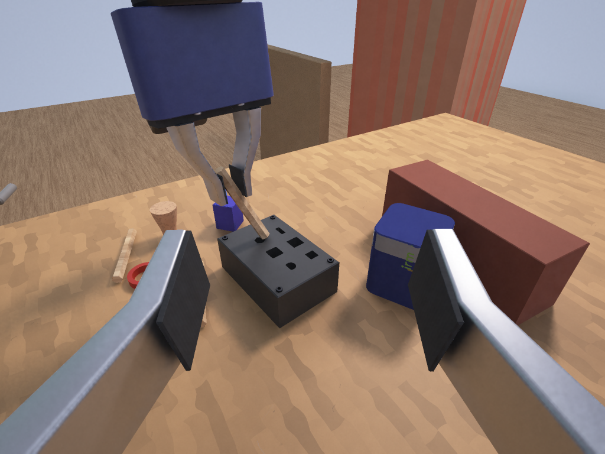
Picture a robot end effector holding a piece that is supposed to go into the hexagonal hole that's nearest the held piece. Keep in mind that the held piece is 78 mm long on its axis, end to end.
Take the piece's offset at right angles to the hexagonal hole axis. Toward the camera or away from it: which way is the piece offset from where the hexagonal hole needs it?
Away
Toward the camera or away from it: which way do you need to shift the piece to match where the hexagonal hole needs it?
Toward
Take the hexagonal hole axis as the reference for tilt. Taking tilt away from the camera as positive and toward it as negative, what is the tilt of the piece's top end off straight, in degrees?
-2°
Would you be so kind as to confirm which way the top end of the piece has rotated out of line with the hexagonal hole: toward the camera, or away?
Toward
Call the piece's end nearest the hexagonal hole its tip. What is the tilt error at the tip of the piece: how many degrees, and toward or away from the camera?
2° away from the camera
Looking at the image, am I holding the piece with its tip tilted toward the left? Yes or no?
No
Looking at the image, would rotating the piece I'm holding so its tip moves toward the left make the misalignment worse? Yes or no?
No
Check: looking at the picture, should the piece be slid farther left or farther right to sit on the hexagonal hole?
Farther left
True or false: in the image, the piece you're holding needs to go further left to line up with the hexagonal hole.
True
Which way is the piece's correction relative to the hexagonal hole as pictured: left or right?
Left
